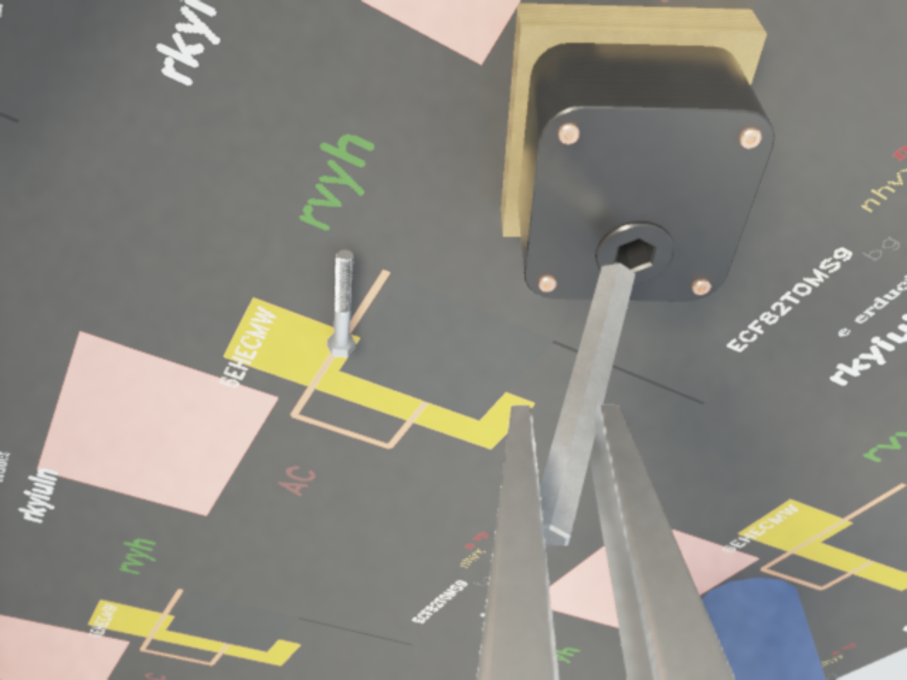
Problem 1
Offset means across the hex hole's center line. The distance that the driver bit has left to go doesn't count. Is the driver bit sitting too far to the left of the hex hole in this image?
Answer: Yes
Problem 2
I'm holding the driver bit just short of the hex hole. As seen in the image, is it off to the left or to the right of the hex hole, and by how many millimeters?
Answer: To the left, 4.5 mm
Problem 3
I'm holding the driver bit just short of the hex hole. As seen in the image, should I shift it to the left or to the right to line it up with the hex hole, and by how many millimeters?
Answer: To the right, 4.5 mm
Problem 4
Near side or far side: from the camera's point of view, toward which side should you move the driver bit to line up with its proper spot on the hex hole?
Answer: Far side
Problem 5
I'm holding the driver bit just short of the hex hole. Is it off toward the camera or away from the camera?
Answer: It's off toward the camera.
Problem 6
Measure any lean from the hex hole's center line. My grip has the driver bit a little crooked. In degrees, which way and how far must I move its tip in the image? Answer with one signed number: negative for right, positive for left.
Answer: 20°
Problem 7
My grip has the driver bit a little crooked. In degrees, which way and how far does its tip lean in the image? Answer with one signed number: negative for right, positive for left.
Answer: -20°
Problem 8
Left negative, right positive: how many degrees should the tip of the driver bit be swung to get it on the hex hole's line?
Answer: -20°
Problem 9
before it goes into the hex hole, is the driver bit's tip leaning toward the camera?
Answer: yes
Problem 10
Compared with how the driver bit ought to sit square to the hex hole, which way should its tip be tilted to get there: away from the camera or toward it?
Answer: Away from the camera
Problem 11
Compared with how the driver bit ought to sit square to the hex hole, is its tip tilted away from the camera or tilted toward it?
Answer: Toward it
